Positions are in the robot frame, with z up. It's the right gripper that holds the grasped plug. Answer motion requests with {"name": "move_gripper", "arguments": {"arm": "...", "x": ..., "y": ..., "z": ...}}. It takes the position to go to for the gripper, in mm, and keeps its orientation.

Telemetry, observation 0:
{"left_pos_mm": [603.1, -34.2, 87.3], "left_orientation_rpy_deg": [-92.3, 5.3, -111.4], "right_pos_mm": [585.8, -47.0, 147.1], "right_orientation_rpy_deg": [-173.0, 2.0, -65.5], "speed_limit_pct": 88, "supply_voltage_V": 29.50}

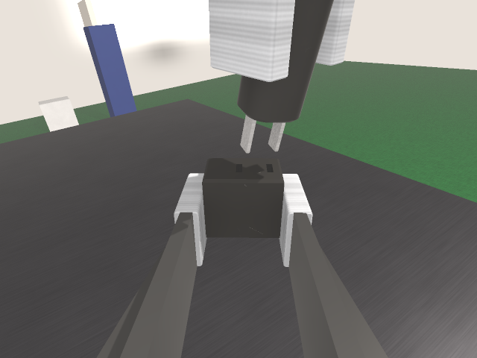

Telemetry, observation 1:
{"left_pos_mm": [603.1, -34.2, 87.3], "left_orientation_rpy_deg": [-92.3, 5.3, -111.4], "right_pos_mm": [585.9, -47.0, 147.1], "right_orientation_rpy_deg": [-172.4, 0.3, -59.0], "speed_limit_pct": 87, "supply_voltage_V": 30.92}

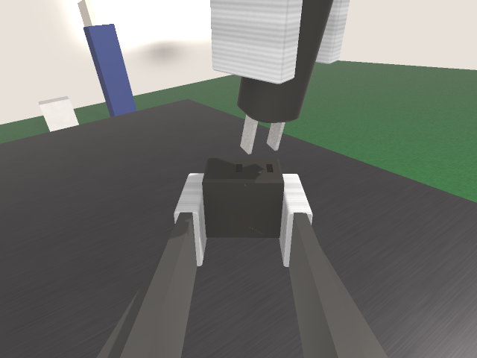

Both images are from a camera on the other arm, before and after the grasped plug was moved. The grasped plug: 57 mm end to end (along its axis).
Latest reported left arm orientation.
[-92.3, 5.3, -111.4]
